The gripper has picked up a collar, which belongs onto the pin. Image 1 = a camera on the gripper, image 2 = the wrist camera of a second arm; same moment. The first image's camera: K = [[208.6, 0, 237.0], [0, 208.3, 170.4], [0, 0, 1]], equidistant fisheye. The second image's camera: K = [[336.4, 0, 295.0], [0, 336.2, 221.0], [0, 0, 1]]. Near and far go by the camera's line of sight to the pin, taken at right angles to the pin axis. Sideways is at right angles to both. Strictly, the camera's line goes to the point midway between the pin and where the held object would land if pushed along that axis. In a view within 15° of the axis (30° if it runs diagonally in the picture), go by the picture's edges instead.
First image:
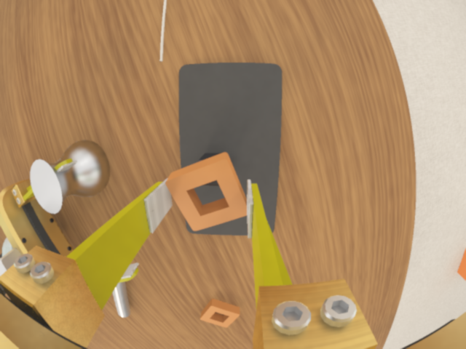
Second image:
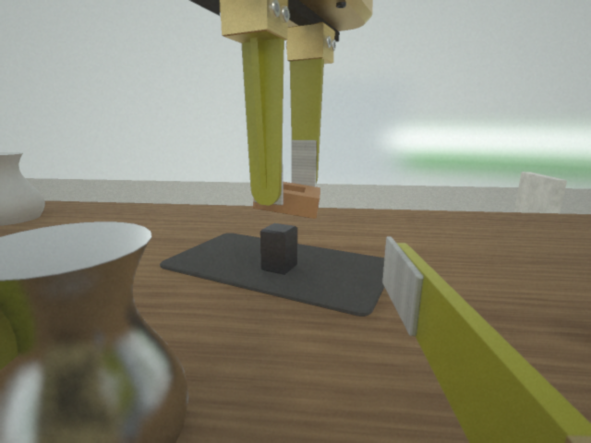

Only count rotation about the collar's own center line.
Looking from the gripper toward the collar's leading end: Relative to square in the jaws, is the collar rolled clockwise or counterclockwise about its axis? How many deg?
Counterclockwise, 21°

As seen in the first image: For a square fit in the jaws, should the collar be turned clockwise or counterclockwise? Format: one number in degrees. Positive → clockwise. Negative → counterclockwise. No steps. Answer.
+21

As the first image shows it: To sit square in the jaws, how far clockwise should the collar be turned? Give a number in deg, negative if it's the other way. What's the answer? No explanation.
+21

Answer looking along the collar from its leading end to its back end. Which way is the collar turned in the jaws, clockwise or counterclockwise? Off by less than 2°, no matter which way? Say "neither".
Clockwise
